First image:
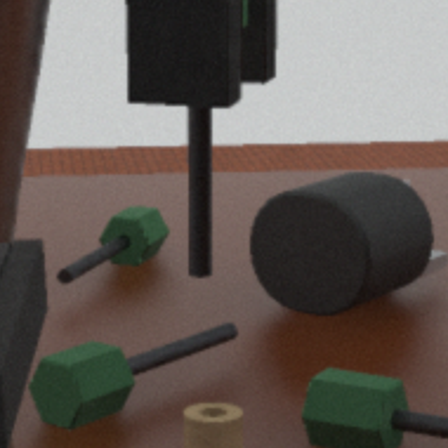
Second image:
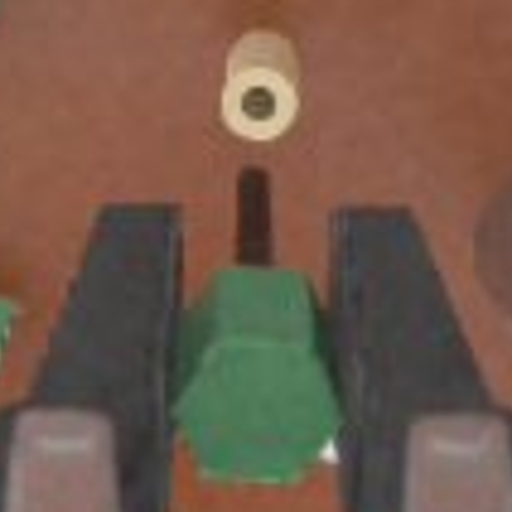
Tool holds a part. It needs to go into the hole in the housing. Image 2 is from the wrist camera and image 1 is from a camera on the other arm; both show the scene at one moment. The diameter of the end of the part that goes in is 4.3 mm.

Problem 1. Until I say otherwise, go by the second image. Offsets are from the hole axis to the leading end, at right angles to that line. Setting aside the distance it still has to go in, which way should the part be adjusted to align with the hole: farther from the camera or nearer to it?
Nearer
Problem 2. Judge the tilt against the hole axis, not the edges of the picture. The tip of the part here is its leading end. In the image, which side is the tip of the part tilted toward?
Left
